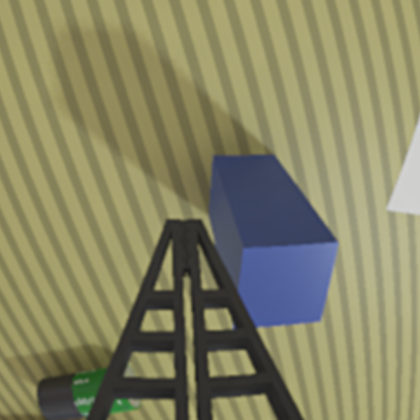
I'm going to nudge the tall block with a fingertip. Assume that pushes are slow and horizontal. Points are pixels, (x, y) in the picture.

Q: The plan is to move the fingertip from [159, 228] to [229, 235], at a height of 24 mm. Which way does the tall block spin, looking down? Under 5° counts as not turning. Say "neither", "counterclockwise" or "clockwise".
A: counterclockwise
